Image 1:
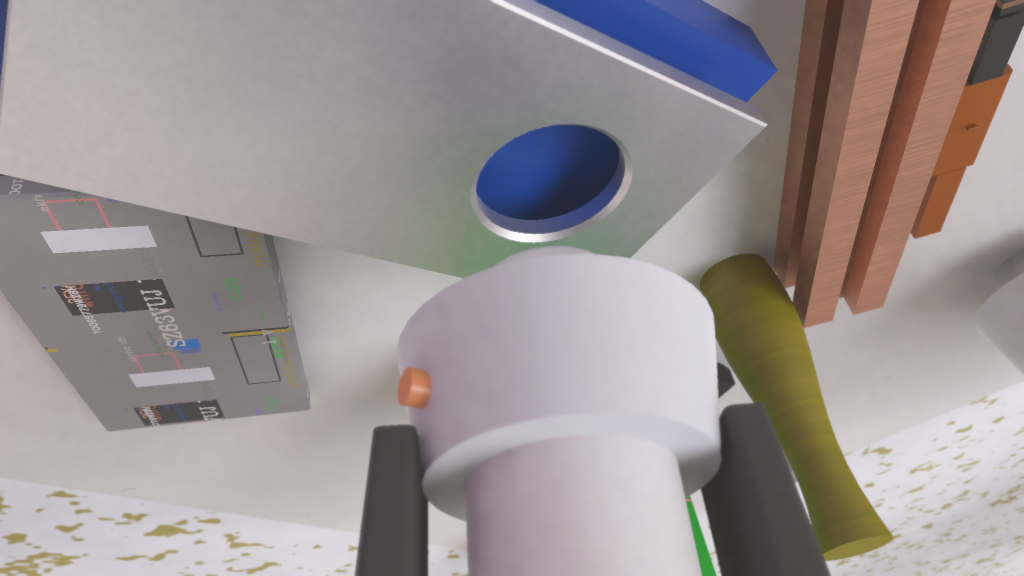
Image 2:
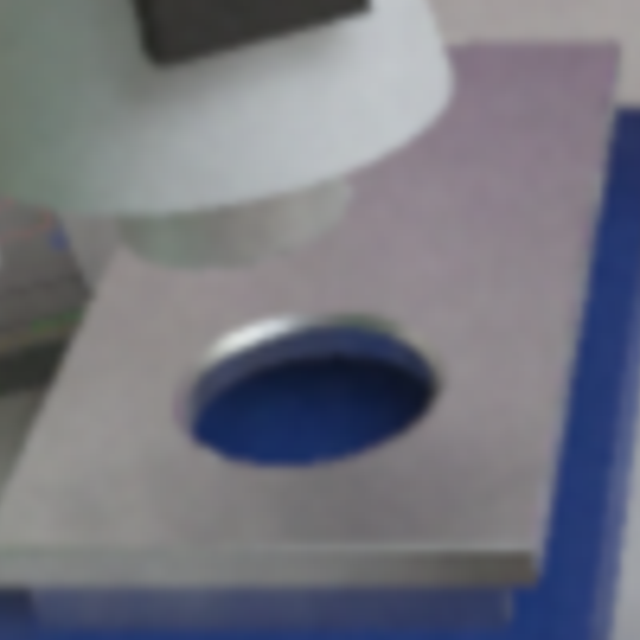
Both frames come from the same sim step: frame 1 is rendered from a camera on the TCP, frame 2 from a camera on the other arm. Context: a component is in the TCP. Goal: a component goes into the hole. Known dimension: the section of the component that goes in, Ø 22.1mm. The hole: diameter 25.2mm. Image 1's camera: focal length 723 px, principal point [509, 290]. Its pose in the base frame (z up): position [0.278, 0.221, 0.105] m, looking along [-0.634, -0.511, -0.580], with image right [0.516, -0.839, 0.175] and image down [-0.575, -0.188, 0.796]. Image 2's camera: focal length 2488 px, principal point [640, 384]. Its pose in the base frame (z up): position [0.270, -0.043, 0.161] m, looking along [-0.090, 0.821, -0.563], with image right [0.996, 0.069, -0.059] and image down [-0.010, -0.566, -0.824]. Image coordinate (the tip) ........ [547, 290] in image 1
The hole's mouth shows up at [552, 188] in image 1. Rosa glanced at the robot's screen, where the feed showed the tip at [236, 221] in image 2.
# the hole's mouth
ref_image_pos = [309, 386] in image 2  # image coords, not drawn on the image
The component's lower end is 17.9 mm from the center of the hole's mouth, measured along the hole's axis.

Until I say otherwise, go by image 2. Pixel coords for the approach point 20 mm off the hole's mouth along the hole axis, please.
[280, 212]

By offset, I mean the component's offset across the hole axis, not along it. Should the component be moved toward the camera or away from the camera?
toward the camera

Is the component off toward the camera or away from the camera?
away from the camera

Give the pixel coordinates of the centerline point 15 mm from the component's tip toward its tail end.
[207, 76]

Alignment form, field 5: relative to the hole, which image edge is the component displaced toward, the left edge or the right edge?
Left edge

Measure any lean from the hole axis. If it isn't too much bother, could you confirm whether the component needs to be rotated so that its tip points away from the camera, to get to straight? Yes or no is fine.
Yes

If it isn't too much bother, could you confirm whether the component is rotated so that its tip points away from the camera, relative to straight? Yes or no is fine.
No

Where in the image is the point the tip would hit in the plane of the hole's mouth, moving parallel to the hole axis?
[263, 375]

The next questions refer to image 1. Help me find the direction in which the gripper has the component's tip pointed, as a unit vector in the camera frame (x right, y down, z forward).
[-0.07, -0.80, 0.59]

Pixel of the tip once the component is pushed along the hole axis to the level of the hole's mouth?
[525, 205]

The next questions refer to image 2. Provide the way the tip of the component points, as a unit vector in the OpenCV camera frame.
[0.10, 0.87, 0.48]

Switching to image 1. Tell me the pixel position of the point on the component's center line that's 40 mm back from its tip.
[580, 556]

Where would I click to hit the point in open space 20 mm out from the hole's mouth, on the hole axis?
[580, 284]

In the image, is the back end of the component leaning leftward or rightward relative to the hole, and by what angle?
Leftward, 6°
